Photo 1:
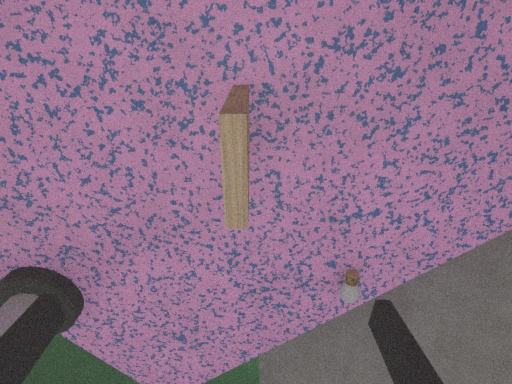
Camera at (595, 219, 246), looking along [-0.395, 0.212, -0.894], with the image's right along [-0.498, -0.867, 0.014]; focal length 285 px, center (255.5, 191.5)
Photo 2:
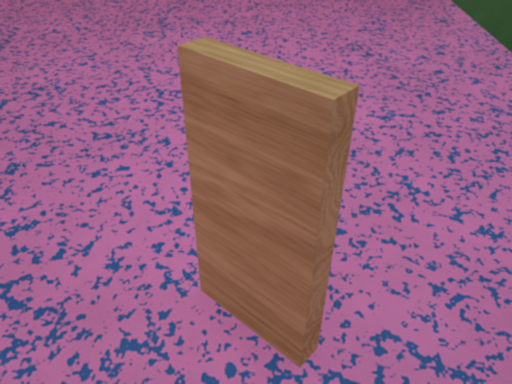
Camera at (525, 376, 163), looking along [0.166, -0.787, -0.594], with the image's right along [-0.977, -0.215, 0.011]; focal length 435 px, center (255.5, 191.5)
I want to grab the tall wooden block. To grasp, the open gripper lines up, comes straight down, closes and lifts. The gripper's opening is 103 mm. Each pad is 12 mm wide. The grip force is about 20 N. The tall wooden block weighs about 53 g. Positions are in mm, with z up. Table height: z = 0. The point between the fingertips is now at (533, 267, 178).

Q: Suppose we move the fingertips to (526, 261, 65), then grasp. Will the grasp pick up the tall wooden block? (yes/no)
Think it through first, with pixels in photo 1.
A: Open fingertips: (174, 177) and (322, 182)
Their height above the table: 65 mm
Way in: clear.
The fingers overlap it by 53 mm from their tips.
Width at the pads: 13 mm
Once gripped, the pads press on it head-on.
Weight: about 53 g
Center of mass: (239, 141), 27 mm horizontally from the middle of where it's gripped
The pads can hold that.
Answer: yes
